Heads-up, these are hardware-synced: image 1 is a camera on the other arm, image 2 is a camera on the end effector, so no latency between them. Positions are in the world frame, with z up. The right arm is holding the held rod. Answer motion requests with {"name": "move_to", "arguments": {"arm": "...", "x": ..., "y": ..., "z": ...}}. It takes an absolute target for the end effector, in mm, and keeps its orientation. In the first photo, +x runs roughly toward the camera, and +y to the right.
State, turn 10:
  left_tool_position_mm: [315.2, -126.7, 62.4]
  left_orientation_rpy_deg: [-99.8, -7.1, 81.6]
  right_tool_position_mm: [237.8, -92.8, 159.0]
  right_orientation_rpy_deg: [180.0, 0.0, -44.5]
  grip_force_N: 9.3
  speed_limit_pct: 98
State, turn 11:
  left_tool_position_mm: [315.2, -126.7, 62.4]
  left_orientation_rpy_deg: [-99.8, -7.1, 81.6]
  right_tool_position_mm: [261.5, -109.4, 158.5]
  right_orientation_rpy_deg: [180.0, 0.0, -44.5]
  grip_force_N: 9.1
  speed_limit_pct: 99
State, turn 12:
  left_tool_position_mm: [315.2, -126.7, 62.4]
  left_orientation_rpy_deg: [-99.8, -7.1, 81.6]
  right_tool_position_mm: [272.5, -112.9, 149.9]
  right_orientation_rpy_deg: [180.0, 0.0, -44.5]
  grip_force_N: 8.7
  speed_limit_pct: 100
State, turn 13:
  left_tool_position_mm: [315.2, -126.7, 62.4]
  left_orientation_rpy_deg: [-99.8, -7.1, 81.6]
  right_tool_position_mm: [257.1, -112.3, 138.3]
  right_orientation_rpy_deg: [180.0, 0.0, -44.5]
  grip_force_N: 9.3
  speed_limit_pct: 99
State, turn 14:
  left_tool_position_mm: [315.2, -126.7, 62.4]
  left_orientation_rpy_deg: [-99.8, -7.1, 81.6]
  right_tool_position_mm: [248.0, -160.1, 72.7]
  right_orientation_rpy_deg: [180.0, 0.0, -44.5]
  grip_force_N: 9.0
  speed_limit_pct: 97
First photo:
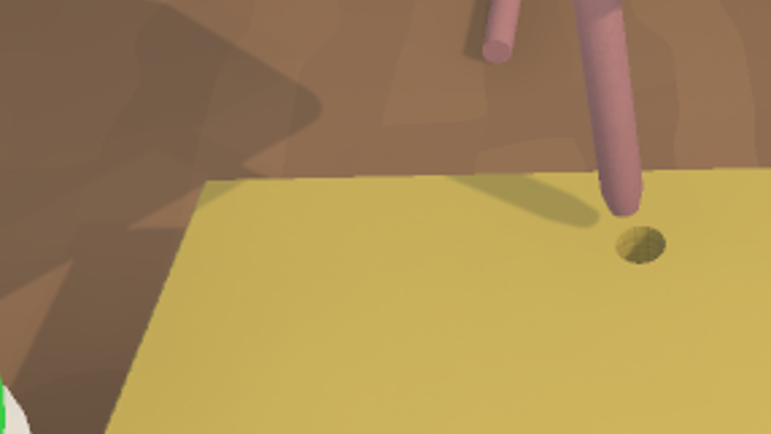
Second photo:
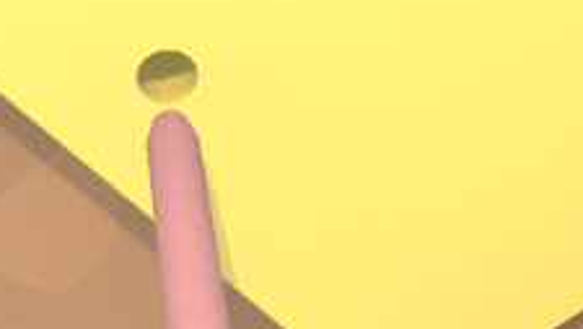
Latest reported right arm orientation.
[180.0, 0.0, -44.5]
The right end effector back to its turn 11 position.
{"name": "move_to", "arguments": {"arm": "right", "x": 261.5, "y": -109.4, "z": 158.5}}
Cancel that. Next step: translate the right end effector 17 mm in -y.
{"name": "move_to", "arguments": {"arm": "right", "x": 248.0, "y": -177.1, "z": 72.7}}
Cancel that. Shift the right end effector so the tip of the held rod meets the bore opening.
{"name": "move_to", "arguments": {"arm": "right", "x": 250.0, "y": -158.1, "z": 67.9}}
